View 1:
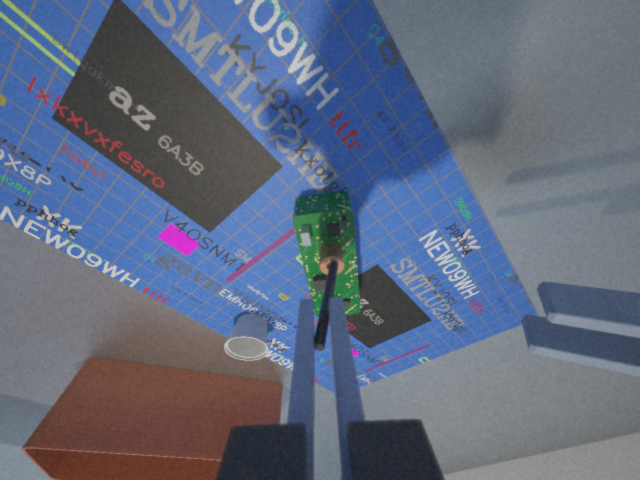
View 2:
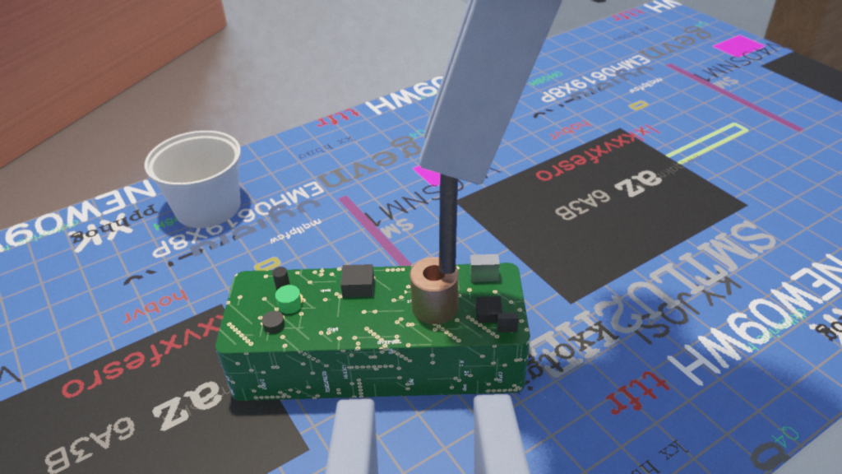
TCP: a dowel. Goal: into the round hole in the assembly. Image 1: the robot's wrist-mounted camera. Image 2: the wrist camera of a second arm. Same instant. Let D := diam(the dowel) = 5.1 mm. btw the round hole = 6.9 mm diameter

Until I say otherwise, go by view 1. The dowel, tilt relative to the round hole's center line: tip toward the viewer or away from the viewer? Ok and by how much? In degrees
Away, 1.4°
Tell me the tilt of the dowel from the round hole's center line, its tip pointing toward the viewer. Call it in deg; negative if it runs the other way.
-1.4
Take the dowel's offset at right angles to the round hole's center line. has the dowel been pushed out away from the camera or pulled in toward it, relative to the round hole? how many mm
pulled in toward the camera, 3.9 mm
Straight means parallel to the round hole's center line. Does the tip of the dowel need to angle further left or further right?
Further left
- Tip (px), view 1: (334, 264)
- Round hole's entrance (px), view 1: (332, 266)
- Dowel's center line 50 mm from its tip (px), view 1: (319, 344)
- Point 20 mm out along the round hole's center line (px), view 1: (334, 292)
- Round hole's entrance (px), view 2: (434, 272)
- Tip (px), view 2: (447, 269)
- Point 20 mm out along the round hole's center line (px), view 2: (432, 221)
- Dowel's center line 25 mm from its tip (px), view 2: (448, 193)
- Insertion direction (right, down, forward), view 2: [0.03, 0.75, 0.66]
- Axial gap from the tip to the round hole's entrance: 2.6 mm
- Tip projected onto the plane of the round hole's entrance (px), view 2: (447, 275)
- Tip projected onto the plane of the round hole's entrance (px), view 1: (333, 261)
